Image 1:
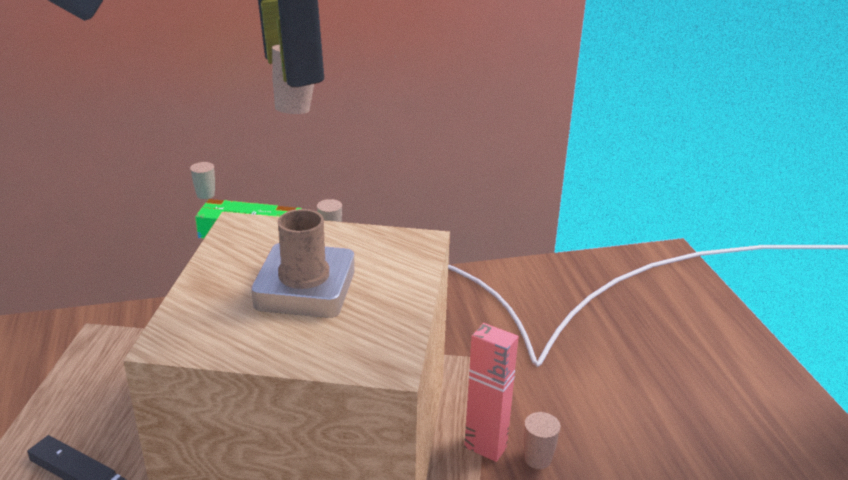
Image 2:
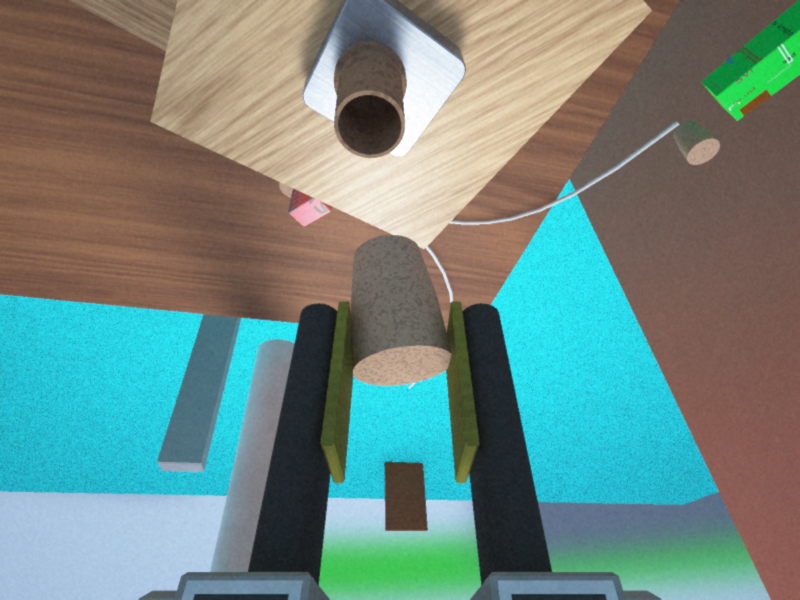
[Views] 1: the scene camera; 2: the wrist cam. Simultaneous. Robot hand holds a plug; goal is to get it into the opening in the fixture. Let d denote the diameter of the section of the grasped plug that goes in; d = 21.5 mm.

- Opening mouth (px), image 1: (300, 220)
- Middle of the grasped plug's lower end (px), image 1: (292, 109)
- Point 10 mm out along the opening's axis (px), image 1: (299, 204)
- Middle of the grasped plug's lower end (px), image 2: (387, 256)
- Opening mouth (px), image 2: (369, 126)
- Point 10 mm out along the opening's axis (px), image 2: (369, 141)
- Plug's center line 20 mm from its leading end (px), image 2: (396, 323)
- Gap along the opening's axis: 64.2 mm
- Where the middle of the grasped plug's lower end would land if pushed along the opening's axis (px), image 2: (383, 127)
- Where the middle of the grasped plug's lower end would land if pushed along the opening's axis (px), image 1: (298, 216)
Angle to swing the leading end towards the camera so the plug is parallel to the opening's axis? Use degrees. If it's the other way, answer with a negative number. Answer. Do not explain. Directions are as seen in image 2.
-8
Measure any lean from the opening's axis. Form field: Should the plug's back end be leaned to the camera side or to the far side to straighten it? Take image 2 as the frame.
The back end should be leaned 8° to the camera side.
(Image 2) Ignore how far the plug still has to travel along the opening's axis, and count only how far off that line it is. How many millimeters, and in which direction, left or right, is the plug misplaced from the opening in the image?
4.9 mm, right
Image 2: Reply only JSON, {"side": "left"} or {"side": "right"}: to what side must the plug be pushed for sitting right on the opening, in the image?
{"side": "left"}
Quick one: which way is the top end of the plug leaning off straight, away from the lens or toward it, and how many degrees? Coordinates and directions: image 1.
Away from the lens, 8°
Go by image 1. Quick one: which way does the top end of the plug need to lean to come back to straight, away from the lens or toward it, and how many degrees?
Toward the lens, 8°
